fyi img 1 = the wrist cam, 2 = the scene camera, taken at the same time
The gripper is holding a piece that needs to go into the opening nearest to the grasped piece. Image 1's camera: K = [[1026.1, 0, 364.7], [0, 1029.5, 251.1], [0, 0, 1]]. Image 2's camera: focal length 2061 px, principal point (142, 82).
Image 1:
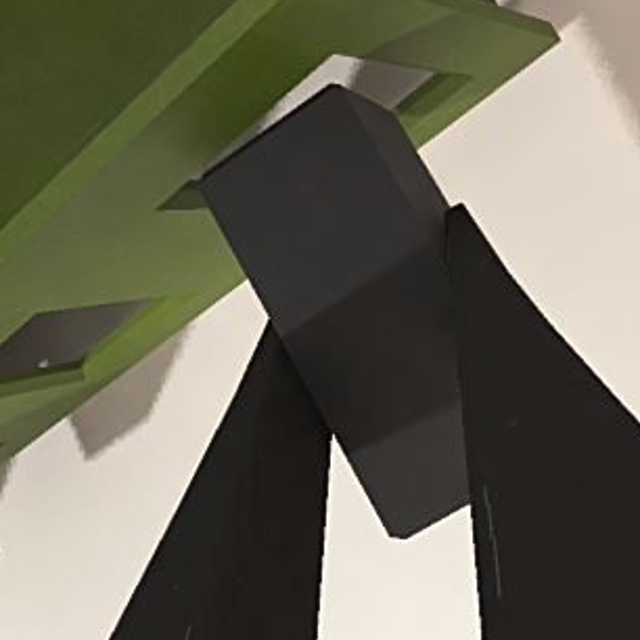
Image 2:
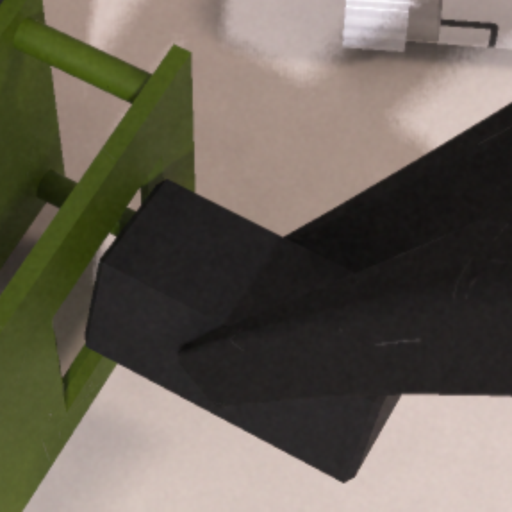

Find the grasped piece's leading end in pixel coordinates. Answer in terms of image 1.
(296, 139)
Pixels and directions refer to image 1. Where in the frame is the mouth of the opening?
(321, 140)
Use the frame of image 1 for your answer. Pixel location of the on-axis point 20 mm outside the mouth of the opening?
(399, 289)
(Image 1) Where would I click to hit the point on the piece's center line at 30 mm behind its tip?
(432, 376)
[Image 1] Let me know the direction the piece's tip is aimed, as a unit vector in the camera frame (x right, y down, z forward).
[-0.49, -0.85, 0.19]
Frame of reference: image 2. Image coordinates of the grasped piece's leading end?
(120, 259)
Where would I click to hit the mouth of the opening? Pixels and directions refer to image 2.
(113, 285)
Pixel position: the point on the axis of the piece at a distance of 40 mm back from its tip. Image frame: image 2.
(374, 390)
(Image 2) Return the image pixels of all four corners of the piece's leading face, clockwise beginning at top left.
(156, 184), (139, 260), (84, 334), (99, 259)
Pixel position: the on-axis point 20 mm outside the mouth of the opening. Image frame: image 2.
(235, 347)
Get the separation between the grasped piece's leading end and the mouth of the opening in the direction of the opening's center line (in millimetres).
0.8 mm
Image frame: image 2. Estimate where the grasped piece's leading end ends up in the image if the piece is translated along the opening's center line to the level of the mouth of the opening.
(115, 257)
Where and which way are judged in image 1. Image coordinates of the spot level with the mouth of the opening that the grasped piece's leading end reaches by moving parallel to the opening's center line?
(293, 133)
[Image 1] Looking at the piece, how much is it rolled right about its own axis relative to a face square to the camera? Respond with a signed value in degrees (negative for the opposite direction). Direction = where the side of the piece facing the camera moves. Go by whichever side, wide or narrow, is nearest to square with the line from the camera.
-15.6
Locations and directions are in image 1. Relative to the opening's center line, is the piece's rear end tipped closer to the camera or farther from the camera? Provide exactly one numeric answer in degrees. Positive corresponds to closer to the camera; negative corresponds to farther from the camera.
-2.5
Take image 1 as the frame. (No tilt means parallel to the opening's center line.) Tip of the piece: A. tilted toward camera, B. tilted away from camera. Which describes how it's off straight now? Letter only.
A
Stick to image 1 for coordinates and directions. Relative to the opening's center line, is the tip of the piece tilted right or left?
Left
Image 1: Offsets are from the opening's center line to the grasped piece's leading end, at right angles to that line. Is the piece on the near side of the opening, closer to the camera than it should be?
Yes
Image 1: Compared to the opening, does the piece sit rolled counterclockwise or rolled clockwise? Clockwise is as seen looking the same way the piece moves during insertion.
Clockwise
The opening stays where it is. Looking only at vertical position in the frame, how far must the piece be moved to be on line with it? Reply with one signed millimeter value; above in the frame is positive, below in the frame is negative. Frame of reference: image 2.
-3.8 mm
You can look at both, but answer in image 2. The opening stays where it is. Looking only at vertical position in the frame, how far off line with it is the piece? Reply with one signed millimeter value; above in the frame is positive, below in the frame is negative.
+3.8 mm
